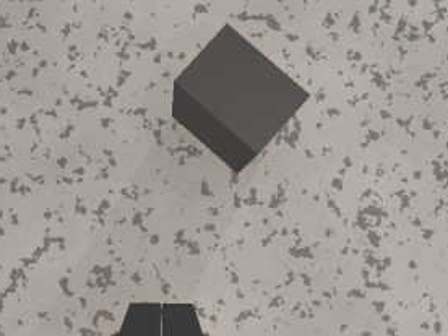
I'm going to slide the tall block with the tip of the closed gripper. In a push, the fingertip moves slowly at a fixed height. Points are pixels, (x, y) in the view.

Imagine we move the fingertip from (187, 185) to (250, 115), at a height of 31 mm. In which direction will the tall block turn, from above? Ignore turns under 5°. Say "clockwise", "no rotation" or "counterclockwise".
counterclockwise
